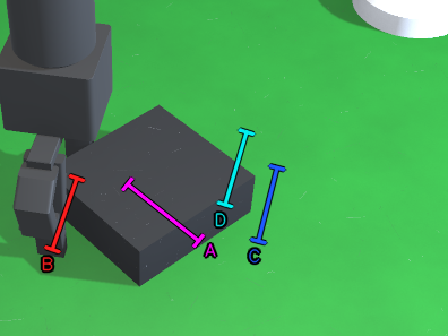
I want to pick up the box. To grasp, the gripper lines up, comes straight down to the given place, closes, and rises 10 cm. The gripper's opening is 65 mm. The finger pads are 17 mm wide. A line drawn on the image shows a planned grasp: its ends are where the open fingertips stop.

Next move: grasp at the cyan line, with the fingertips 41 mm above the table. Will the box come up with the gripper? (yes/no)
no
